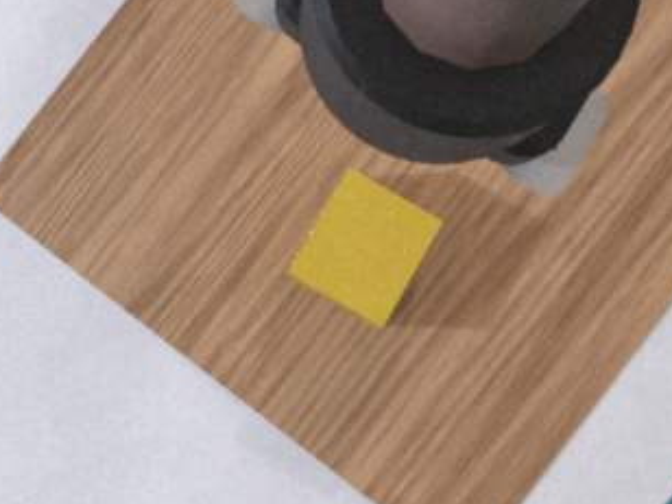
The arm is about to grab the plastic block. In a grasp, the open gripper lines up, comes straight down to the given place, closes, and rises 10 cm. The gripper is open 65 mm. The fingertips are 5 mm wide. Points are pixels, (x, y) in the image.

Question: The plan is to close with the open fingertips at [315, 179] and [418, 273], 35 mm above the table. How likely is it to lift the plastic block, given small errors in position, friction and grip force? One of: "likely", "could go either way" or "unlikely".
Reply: likely
